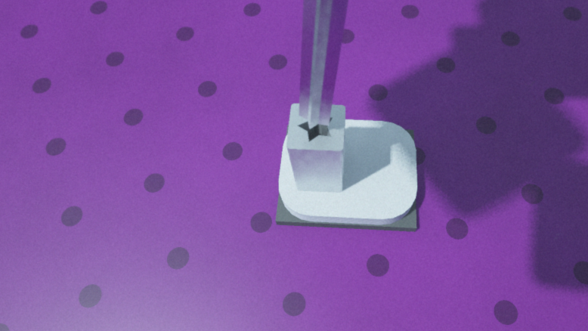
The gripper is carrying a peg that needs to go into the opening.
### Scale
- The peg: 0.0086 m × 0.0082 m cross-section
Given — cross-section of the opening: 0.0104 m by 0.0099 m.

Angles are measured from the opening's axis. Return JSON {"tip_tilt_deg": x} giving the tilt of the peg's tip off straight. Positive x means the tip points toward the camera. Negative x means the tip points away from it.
{"tip_tilt_deg": 2}
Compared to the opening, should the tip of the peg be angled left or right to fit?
Right.
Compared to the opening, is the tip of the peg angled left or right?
Left.
